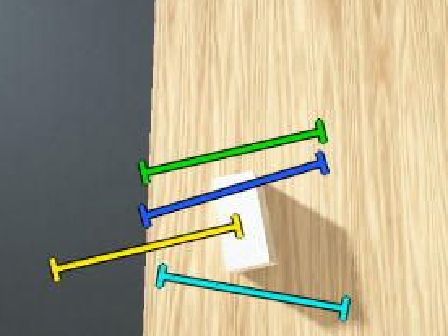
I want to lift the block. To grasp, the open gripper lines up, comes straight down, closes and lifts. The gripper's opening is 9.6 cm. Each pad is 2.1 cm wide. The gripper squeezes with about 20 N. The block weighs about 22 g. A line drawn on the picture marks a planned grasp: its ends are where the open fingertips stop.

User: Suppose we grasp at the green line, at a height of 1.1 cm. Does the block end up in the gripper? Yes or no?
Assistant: No
